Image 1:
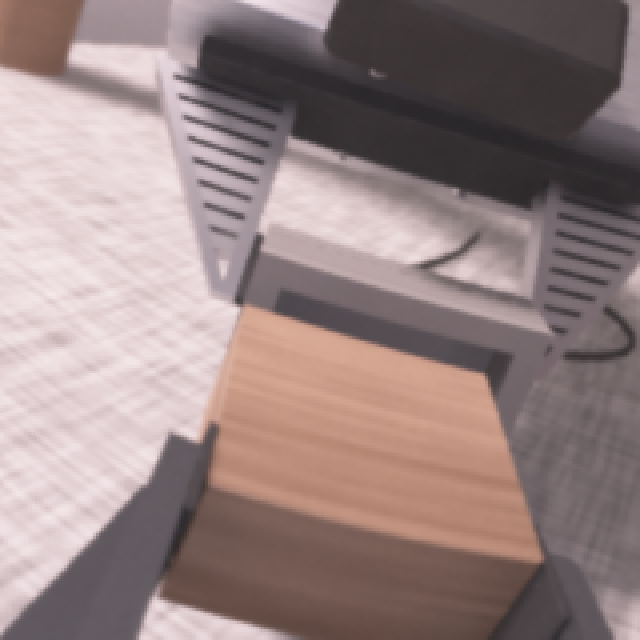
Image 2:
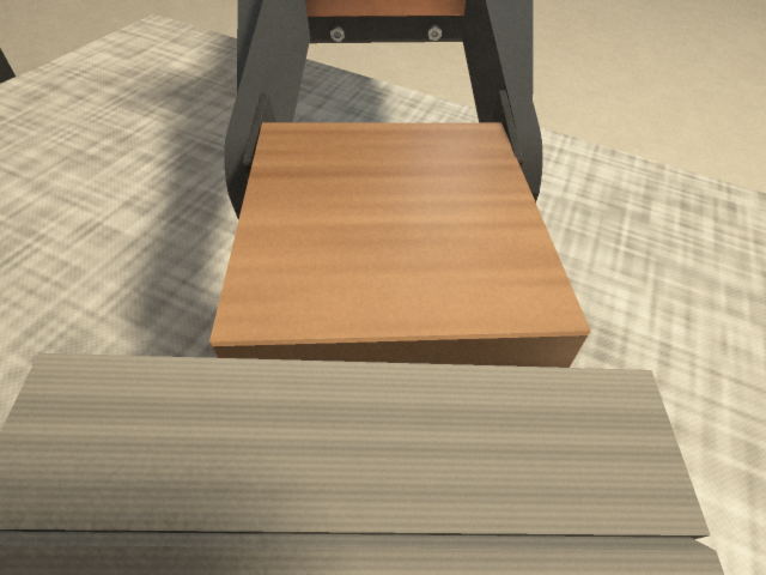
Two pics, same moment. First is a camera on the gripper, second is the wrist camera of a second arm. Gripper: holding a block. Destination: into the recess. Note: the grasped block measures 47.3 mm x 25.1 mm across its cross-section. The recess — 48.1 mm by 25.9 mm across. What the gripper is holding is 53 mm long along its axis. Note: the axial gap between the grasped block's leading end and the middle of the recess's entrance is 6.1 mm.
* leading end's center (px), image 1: [344, 394]
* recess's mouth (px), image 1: [377, 381]
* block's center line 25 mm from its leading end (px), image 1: [345, 473]
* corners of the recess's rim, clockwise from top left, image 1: [280, 288], [514, 354], [468, 462], [241, 400]
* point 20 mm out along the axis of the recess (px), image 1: [382, 427]
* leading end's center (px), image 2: [400, 390]
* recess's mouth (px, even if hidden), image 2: [354, 427]
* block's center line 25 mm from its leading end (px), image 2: [389, 266]
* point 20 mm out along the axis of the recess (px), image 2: [359, 300]
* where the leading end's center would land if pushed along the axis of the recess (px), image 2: [400, 433]
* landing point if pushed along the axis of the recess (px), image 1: [344, 381]
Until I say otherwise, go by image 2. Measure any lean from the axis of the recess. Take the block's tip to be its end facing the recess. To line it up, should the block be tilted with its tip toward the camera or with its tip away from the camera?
Tilt it 7° with its tip away from the camera.
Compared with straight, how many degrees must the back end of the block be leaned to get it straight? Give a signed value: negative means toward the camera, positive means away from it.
-7°
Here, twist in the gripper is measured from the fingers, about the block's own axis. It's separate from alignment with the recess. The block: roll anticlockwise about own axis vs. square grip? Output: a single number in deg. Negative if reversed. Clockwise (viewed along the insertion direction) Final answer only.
2
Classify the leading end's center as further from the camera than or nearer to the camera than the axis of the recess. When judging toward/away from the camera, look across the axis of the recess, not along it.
further
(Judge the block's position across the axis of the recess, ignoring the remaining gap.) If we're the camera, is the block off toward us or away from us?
away from us
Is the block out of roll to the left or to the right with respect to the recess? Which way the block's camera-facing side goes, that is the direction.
left
